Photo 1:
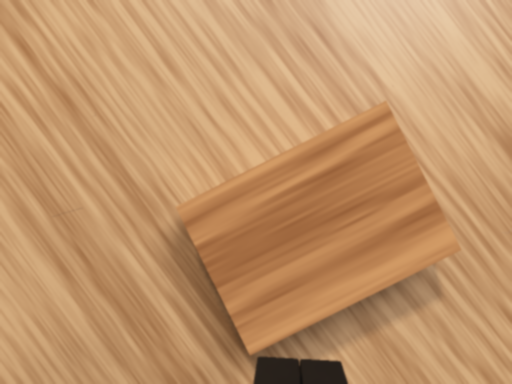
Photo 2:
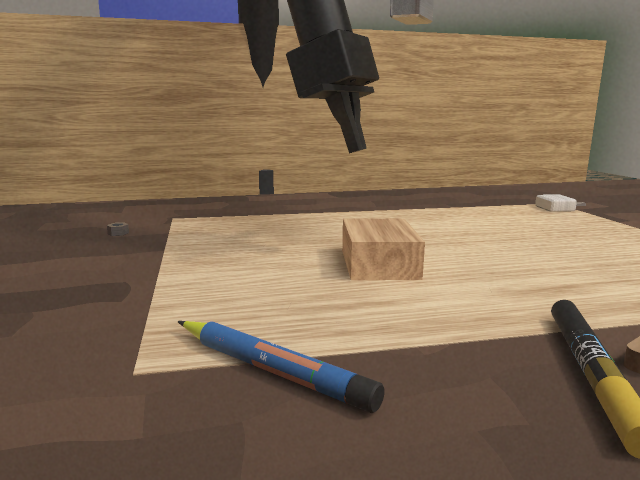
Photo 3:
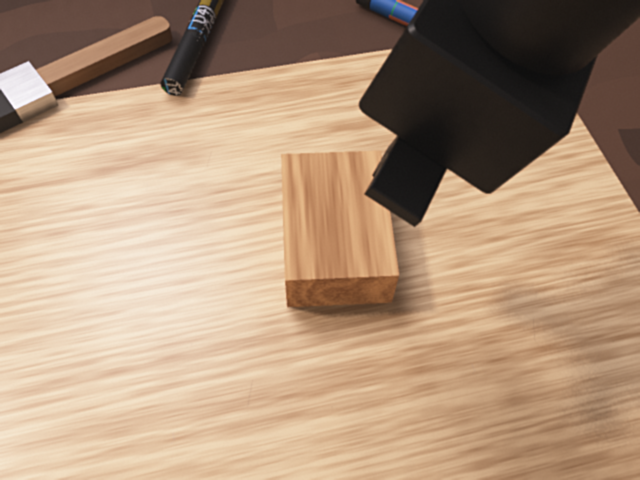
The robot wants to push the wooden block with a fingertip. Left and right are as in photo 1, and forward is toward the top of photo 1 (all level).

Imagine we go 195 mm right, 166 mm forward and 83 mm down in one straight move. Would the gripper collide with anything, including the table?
No
